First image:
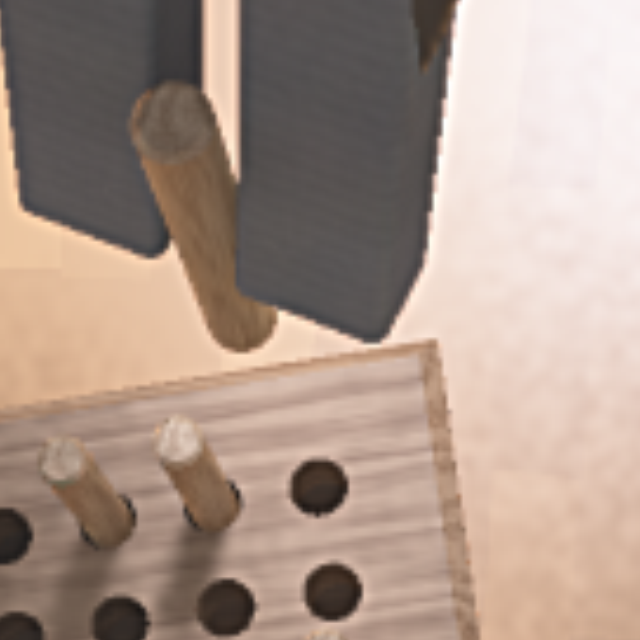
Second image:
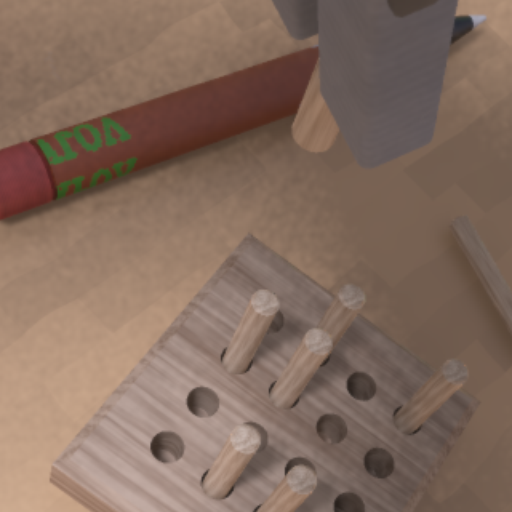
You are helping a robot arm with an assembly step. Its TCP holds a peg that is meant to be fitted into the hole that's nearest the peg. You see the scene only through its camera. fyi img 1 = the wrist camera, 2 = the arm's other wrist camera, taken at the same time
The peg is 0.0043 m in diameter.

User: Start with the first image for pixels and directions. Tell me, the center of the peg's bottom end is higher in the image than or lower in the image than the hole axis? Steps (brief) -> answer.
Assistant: Leading end at (242, 320), hole at (332, 592)
Gap along the axis ≈ 73.4 mm
Pushed straight in, it lands at (343, 574)
Its miss has a component of 17.6 px up in the image
Scale that way ≈ 11.02 px/mm
Offset = 17.6 / 11.02 = 1.6 mm
Answer: Higher

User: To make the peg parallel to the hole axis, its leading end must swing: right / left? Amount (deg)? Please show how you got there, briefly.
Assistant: Leading end at (242, 320)
30 mm back along its center line: (173, 124)
If it were straight, that would be at (168, 134)
The difference has a component of 4.4 px right
At about 19.98 px/mm, that's 4.4 / 19.98 = 0.2 mm
Its top leans asin(0.2 / 30) = 0° that way
Answer: 0°

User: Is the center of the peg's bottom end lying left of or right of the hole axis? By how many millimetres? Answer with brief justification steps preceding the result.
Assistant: Leading end at (242, 320), hole at (332, 592)
Gap along the axis ≈ 73.4 mm
Pushed straight in, it lands at (343, 574)
Its miss has a component of 11.2 px right
Scale that way ≈ 11.18 px/mm
Offset = 11.2 / 11.18 = 1.0 mm
Answer: Right, 1.0 mm
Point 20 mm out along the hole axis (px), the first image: (310, 542)
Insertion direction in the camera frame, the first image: [0.13, 0.11, 0.99]
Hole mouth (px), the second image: (203, 402)
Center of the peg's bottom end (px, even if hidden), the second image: (312, 136)
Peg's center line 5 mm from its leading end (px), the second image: (325, 105)
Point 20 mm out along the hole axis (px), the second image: (226, 352)
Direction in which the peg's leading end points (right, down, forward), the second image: [-0.27, 0.35, 0.90]
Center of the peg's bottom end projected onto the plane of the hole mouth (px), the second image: (191, 404)

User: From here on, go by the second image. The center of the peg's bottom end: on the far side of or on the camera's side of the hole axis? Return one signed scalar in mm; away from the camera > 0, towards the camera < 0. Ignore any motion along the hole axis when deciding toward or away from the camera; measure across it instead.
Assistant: -1.2

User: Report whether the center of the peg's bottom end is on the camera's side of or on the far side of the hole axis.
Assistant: Camera's side
